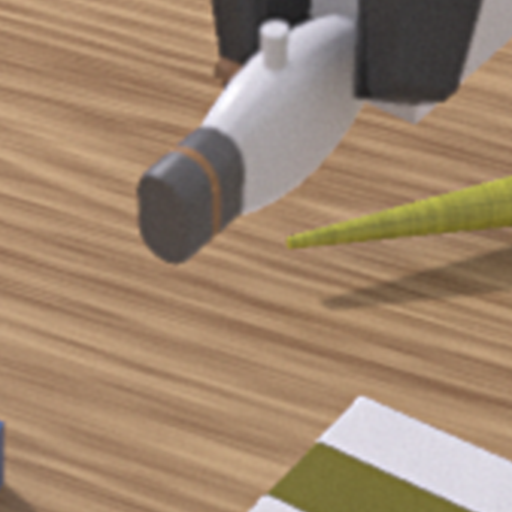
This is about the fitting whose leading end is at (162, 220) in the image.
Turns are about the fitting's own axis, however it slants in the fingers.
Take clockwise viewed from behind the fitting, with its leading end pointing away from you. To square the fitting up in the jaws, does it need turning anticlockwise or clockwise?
clockwise
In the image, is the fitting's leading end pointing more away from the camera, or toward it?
toward
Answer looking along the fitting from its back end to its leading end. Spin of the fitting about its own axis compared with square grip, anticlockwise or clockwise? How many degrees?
28° anticlockwise
